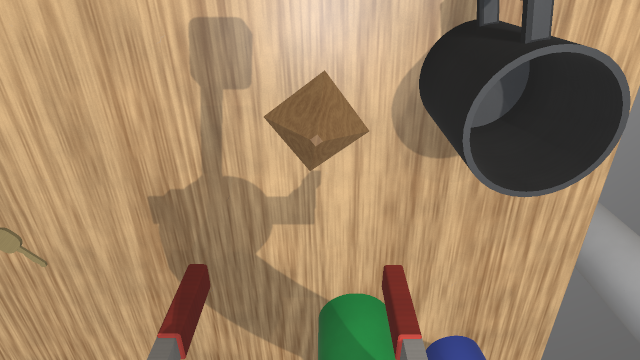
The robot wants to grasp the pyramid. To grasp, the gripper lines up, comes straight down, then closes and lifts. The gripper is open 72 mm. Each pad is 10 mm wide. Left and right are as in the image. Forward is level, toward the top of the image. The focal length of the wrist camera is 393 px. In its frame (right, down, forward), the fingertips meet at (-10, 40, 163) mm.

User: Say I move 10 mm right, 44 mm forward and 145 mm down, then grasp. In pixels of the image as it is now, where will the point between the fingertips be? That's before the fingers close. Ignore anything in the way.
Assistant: (320, 81)

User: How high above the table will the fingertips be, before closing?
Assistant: 19 mm

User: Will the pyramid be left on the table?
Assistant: Yes

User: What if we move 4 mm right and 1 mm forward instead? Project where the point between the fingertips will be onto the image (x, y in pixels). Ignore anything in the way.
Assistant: (304, 274)

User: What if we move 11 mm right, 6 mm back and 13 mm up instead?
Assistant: (321, 310)

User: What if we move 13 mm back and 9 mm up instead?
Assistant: (295, 314)

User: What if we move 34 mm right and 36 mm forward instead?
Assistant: (383, 202)

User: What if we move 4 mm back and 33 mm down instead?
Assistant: (299, 235)

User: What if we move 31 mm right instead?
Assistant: (369, 275)

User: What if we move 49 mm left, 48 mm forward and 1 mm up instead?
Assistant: (153, 173)

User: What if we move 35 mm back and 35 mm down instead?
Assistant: (301, 281)
